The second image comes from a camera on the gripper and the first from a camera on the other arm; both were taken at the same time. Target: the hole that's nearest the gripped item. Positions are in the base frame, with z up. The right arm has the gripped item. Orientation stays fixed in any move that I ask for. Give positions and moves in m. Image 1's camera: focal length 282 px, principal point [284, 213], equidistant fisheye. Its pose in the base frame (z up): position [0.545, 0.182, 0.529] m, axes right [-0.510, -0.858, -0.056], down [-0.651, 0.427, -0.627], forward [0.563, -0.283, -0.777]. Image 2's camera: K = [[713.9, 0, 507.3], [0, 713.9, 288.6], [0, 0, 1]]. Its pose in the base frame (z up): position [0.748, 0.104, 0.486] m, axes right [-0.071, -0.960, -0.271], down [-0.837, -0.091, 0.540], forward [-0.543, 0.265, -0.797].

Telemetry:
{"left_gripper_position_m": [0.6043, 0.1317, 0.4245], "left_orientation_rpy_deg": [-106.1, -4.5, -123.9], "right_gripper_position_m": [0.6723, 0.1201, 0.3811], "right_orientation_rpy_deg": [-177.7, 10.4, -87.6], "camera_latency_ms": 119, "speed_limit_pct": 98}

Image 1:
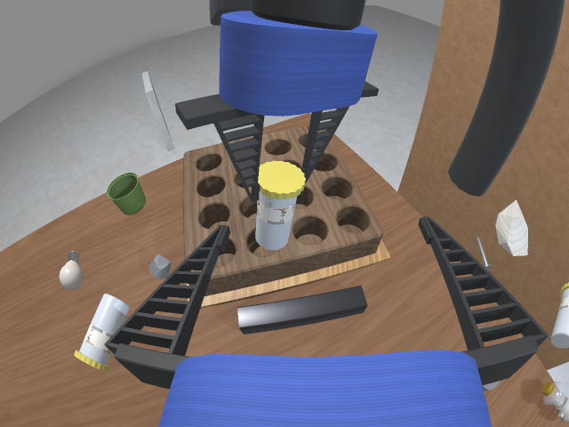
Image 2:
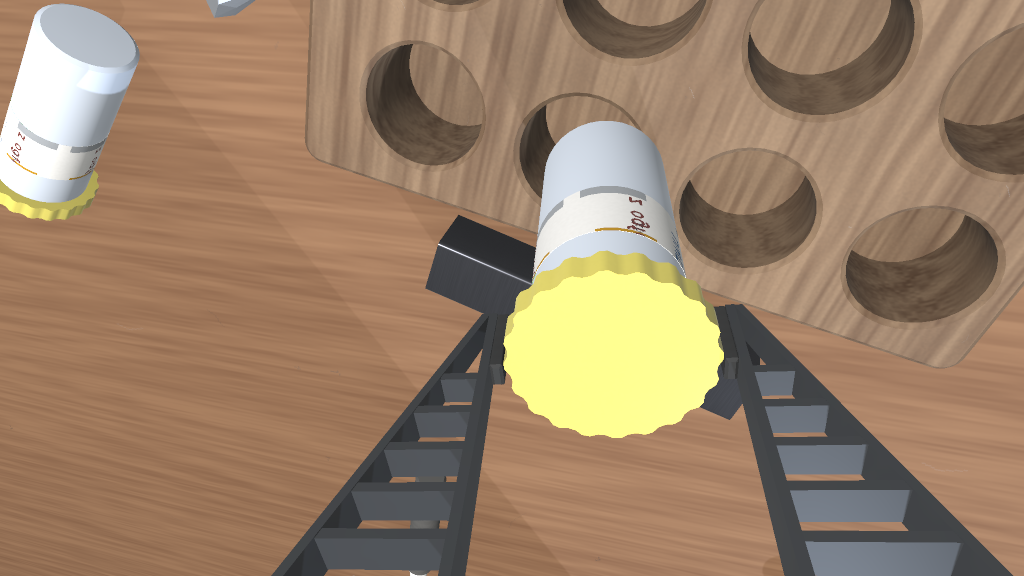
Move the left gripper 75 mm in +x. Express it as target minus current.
[0.0750, 0.0000, 0.0000]

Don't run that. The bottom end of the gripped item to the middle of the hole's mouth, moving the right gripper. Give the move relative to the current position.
[0.0025, 0.0063, -0.0025]
